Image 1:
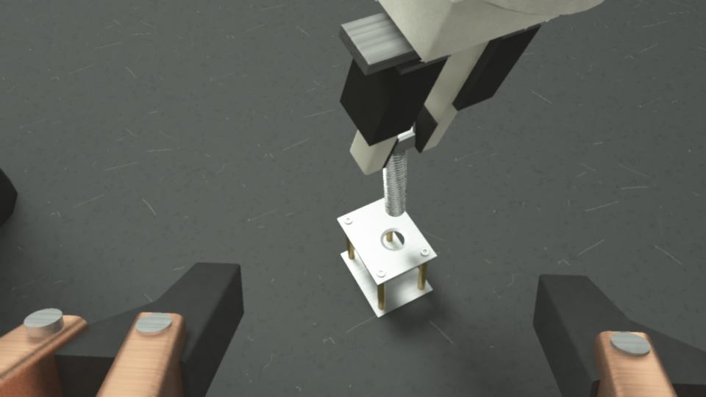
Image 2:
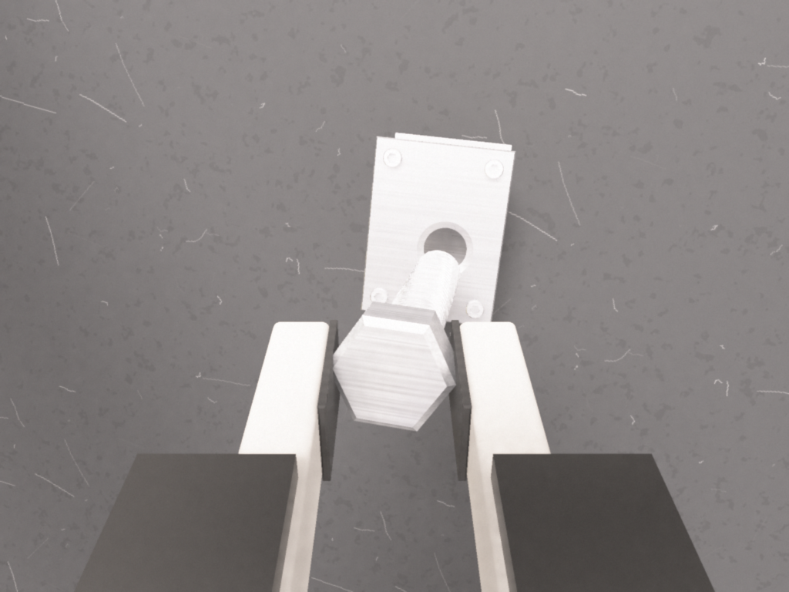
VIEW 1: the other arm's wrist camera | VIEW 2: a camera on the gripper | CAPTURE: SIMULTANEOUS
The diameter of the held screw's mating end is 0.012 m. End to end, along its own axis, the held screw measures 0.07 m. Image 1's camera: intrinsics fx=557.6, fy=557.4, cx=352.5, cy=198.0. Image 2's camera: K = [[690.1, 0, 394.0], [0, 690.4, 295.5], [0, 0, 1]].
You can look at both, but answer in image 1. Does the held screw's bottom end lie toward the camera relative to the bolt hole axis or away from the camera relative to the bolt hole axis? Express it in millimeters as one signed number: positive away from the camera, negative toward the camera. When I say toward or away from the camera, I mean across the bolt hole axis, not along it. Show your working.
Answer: Tip at (395, 208), bolt hole at (394, 239)
Gap along the axis ≈ 31.2 mm
Pushed straight in, it lands at (394, 239)
Its miss has a component of 0.1 px away from the camera
Scale that way ≈ 1.39 px/mm
Offset = 0.1 / 1.39 = 0.1 mm
=> 0.1

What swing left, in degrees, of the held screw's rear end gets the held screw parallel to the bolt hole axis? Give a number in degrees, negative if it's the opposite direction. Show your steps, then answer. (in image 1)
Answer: Tip at (395, 208)
30 mm back along its center line: (395, 176)
If it were straight, that would be at (396, 174)
The difference has a component of 1.0 px left
At about 1.94 px/mm, that's 1.0 / 1.94 = 0.5 mm
Its rear end leans asin(0.5 / 30) = 1° that way, so its tip points right
=> -1

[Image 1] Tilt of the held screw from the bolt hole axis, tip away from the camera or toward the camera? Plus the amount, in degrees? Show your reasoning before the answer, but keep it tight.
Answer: Tip at (395, 208)
30 mm back along its center line: (395, 176)
If it were straight, that would be at (396, 174)
The difference has a component of 1.9 px toward the camera
At about 1.49 px/mm, that's 1.9 / 1.49 = 1.3 mm
Its rear end leans asin(1.3 / 30) = 2° that way, so its tip points away from the camera
=> away, 2°
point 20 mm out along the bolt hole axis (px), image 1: (394, 220)
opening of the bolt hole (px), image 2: (444, 249)
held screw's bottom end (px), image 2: (438, 272)
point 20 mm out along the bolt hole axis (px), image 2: (440, 263)
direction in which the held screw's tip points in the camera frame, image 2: [0.17, -0.27, 0.95]
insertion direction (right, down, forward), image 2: [0.13, -0.25, 0.96]
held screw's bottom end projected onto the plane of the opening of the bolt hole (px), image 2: (445, 249)
